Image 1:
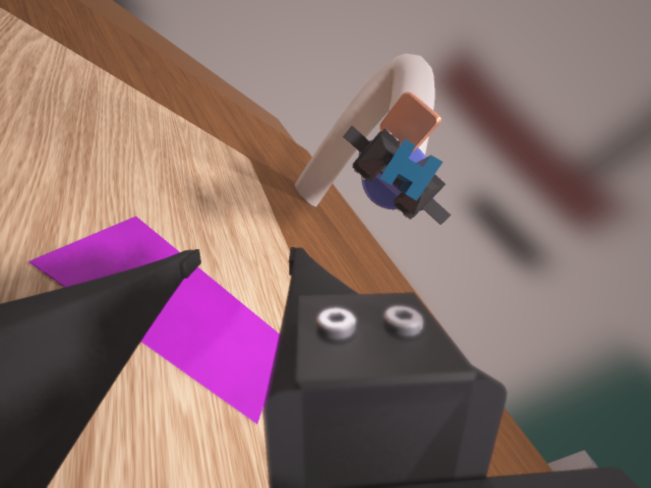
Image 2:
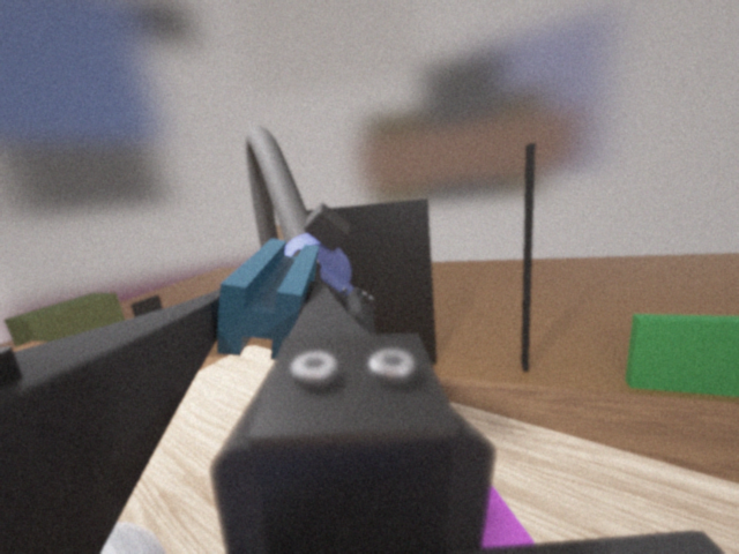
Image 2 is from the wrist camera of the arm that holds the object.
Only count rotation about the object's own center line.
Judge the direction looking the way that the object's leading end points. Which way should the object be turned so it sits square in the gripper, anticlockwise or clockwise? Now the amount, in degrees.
10° anticlockwise
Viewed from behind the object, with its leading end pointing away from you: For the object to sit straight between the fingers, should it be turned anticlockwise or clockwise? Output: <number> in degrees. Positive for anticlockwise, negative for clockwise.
+10
